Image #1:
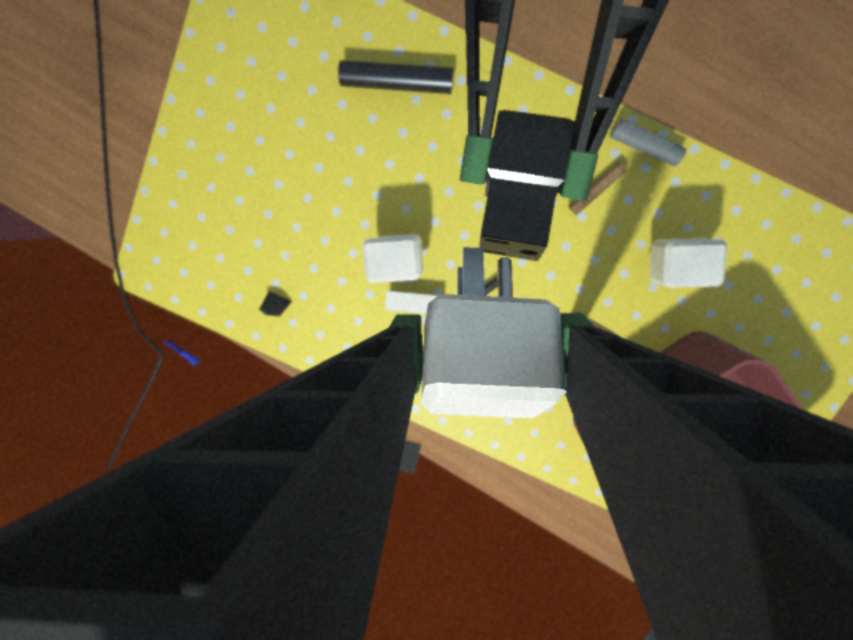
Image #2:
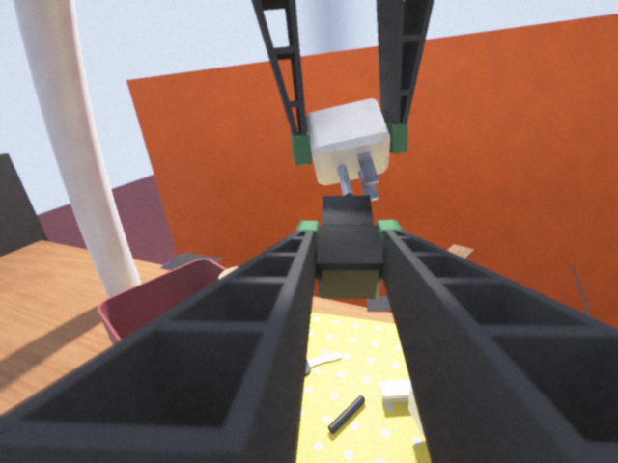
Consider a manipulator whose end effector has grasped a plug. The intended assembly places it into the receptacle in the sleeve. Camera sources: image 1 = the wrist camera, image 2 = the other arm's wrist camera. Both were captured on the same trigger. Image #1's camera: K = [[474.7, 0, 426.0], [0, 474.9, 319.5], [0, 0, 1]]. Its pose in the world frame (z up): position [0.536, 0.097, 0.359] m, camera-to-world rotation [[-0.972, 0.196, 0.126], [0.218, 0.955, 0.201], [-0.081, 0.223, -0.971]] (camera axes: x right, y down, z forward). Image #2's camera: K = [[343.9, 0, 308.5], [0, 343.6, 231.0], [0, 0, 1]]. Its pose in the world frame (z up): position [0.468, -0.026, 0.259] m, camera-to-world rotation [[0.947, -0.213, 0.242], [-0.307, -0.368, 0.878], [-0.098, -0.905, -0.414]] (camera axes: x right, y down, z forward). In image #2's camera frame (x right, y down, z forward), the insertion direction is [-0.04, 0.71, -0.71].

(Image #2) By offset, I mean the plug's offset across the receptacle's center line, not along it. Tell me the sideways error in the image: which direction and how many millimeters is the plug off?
Right, 8 mm
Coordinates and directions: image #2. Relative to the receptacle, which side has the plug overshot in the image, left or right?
Right
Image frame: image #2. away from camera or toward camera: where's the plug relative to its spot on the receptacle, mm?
toward camera, 4 mm
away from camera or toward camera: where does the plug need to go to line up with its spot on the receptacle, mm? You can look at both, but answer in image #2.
away from camera, 4 mm
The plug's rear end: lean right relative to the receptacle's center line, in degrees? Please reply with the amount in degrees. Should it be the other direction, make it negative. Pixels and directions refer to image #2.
-9
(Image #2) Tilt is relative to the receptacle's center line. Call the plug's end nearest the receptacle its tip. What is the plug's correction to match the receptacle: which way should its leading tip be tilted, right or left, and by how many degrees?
Left, 9 degrees
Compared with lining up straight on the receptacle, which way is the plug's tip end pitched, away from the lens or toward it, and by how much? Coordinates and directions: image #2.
Away from the lens, 15°
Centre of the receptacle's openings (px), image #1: (510, 249)
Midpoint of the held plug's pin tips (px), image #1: (486, 258)
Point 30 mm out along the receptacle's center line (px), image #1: (494, 339)
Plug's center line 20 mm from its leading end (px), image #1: (487, 317)
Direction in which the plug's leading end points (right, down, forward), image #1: [0.03, -0.93, 0.37]
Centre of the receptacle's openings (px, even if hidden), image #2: (345, 210)
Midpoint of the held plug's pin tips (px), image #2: (361, 194)
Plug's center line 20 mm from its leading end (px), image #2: (352, 162)
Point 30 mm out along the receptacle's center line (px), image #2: (343, 172)
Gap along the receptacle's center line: 6 mm
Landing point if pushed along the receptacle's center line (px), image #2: (362, 202)
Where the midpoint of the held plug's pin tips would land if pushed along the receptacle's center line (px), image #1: (489, 241)
